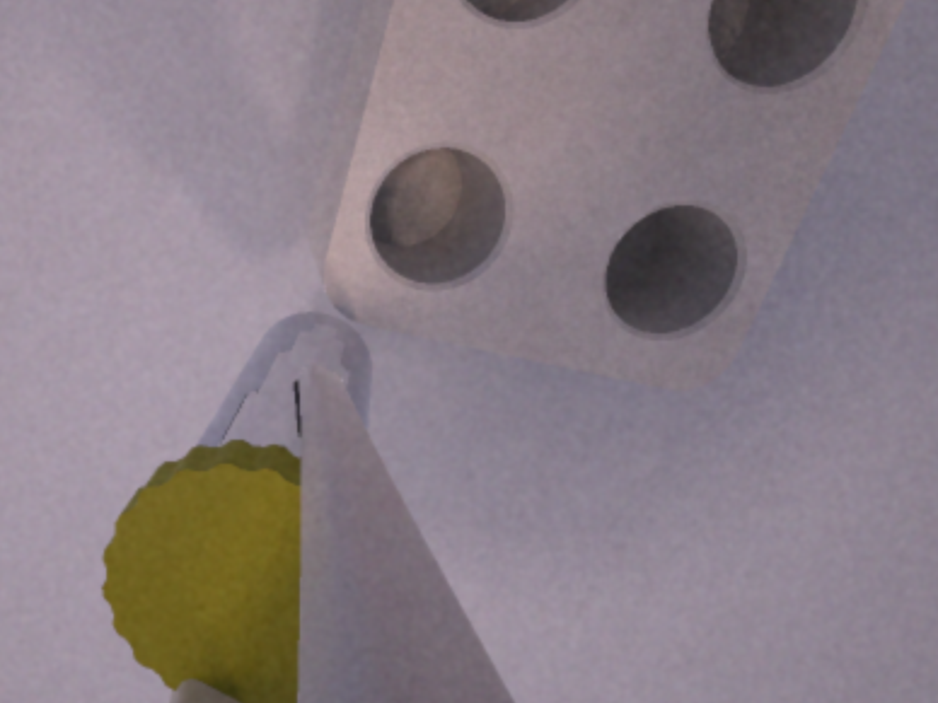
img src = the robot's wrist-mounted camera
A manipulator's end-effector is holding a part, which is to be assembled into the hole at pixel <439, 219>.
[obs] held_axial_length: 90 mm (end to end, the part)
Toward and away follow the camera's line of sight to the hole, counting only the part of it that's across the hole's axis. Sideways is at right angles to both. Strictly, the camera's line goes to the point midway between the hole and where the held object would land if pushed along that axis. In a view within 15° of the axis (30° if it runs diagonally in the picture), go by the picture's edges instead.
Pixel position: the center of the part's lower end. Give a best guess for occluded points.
x=312, y=369
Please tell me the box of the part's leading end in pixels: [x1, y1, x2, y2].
[259, 317, 366, 420]
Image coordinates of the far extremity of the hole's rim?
x=468, y=276
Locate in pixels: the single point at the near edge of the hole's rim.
x=408, y=158
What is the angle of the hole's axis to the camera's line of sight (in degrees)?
17 degrees
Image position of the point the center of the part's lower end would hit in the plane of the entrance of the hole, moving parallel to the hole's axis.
x=308, y=350
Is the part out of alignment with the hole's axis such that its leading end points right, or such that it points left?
right
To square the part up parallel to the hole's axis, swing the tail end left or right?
right
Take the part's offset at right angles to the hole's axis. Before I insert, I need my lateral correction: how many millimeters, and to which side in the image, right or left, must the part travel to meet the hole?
40 mm, right
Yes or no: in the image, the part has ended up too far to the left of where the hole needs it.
Yes
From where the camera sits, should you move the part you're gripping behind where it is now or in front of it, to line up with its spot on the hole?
In front
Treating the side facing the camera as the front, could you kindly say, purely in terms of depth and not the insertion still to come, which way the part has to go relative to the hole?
Toward the front
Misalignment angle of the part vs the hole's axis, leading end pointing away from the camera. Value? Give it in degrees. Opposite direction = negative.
9
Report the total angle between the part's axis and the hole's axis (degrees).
11 degrees
